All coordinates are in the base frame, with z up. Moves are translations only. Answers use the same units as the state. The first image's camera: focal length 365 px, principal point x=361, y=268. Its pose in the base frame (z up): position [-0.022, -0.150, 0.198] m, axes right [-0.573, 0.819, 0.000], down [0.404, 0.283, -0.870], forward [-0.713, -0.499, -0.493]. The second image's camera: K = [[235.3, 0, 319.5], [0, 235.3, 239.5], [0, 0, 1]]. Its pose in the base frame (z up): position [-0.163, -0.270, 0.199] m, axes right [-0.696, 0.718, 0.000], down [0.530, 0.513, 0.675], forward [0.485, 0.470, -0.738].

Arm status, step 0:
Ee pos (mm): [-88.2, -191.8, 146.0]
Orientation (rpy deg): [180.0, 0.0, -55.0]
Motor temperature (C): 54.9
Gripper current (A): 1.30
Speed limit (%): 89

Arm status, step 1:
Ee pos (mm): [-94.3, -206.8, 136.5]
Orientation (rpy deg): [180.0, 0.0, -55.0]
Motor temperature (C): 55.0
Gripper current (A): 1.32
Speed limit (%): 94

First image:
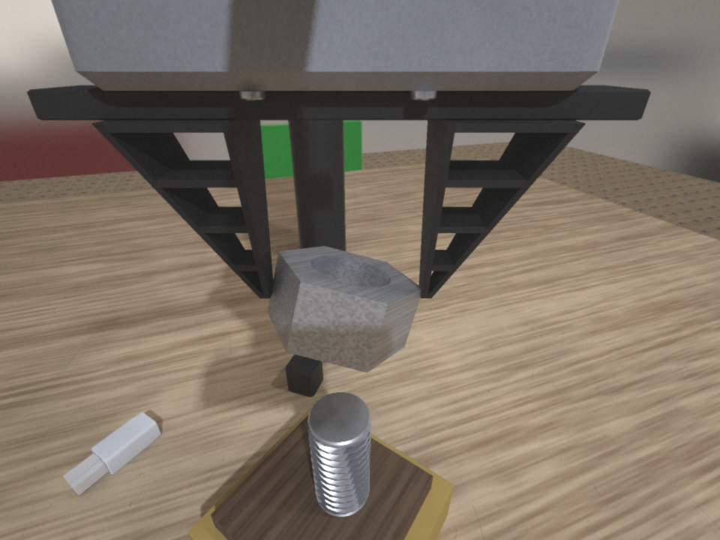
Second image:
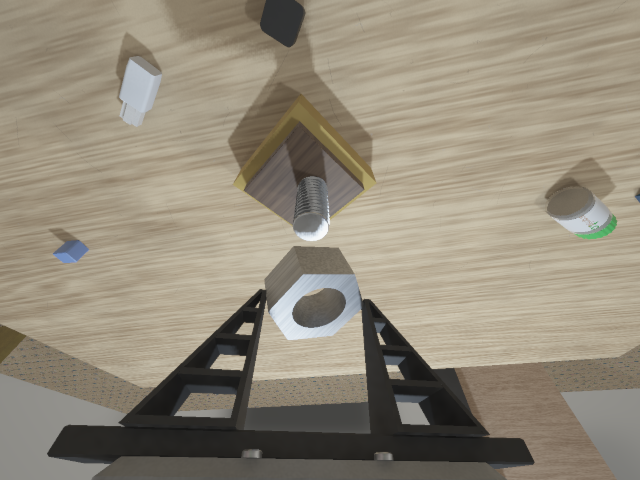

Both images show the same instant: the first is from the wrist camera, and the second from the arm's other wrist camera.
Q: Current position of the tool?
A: [-94.3, -206.8, 136.5]

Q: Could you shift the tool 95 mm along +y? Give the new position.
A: [-94.3, -111.8, 136.5]

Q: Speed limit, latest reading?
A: 94%
